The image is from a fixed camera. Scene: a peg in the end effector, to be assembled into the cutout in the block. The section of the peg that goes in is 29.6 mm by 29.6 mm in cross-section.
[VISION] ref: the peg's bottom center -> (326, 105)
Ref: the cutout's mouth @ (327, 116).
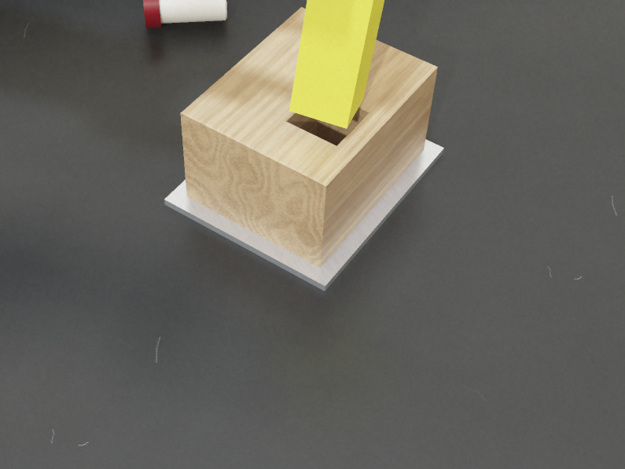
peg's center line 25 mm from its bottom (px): (335, 61)
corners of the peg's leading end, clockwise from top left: (307, 82), (363, 99), (346, 128), (289, 110)
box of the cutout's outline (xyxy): [286, 88, 368, 145]
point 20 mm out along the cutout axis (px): (329, 85)
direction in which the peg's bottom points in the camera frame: [-0.15, 0.73, 0.67]
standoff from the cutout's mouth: 6.9 mm
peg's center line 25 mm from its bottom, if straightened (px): (329, 65)
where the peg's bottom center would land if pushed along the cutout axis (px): (326, 115)
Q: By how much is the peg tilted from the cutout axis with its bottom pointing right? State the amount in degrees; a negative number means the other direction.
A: -6
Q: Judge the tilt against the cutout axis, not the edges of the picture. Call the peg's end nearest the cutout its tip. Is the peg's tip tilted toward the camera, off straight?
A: Yes.
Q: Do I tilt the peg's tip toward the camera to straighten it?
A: No.
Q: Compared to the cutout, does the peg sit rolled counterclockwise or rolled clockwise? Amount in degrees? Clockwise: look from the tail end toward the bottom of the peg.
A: counterclockwise, 15°
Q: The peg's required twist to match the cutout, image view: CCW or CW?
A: CW
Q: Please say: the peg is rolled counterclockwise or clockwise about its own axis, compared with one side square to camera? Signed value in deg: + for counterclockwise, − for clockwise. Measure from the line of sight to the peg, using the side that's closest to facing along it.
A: -12
